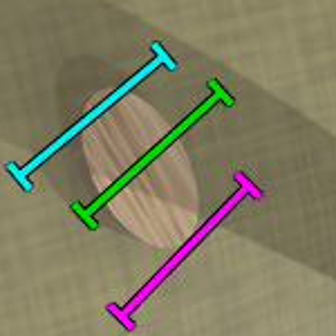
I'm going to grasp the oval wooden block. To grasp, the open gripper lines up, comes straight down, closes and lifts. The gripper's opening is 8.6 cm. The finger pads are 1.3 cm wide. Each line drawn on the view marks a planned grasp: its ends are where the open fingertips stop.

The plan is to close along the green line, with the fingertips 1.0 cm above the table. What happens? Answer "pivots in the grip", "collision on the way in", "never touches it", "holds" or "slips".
holds
